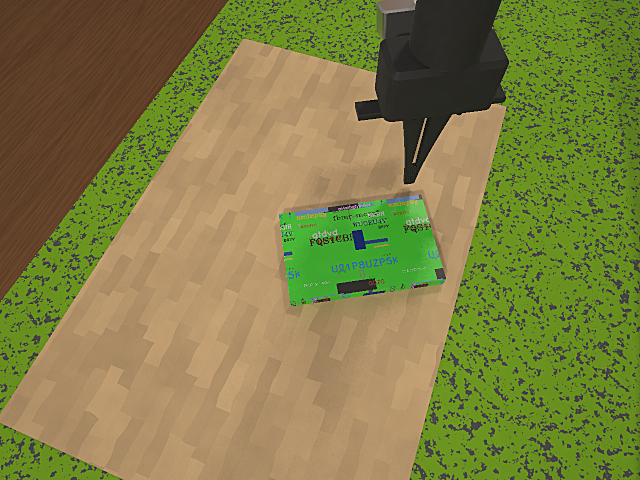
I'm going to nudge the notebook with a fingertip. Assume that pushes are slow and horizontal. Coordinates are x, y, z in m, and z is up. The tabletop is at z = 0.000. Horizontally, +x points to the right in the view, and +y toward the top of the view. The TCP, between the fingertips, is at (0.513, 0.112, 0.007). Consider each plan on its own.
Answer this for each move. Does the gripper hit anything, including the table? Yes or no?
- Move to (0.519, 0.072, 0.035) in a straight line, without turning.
No
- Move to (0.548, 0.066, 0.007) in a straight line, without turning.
Yes
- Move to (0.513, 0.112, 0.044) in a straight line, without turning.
No
